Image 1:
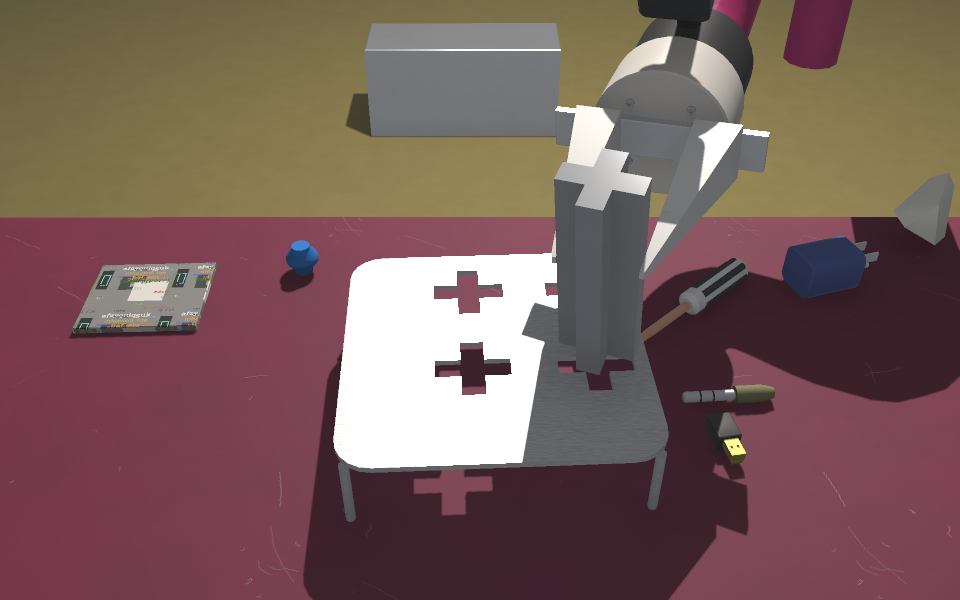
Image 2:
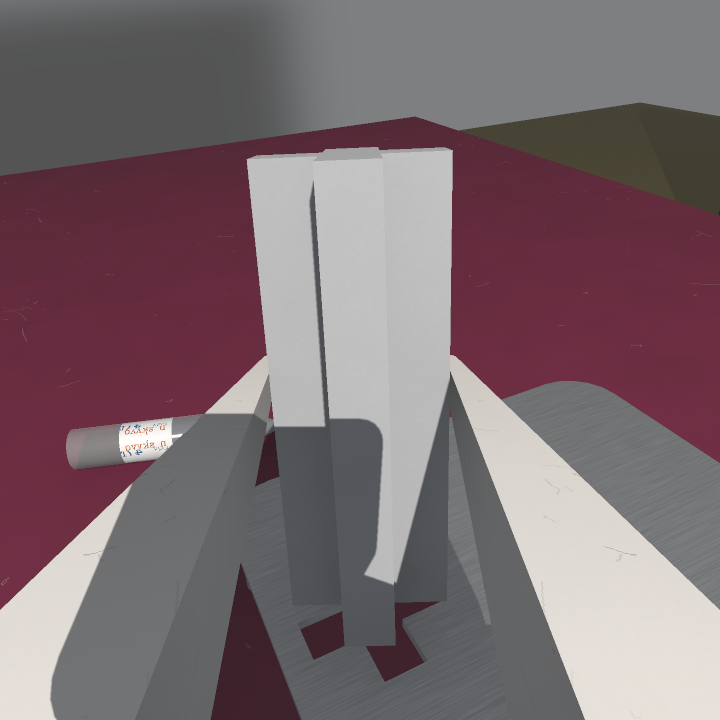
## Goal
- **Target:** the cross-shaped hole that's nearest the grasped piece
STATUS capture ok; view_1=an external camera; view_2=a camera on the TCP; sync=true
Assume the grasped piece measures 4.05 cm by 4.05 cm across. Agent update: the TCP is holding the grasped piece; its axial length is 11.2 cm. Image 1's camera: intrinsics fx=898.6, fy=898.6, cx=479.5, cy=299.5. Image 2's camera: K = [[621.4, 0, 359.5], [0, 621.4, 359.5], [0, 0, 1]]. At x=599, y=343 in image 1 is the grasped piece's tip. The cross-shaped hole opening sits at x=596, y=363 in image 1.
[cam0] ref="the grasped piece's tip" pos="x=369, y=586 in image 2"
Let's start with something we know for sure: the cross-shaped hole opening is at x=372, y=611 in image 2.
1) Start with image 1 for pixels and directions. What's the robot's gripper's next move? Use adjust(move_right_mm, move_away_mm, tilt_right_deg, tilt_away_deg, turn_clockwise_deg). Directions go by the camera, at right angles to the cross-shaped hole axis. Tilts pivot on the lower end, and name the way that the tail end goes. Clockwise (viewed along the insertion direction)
adjust(-0.5, -1.8, 3, 9, -25)
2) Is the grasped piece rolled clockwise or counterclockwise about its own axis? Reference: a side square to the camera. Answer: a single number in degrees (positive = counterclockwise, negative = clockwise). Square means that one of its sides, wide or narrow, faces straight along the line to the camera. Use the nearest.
-16
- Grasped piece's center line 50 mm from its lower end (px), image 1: x=600, y=277
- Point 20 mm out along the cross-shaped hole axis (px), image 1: x=599, y=335
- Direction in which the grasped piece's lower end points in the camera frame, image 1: [0.08, 0.68, 0.73]
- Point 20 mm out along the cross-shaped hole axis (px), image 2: x=368, y=563
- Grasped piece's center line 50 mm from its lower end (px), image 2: x=362, y=422
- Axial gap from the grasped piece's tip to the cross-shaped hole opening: 12.8 mm
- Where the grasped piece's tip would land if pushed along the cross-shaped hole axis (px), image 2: x=371, y=616
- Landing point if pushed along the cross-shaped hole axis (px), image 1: x=597, y=361
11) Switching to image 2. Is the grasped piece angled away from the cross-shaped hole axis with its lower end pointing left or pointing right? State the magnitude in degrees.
Left, 2°
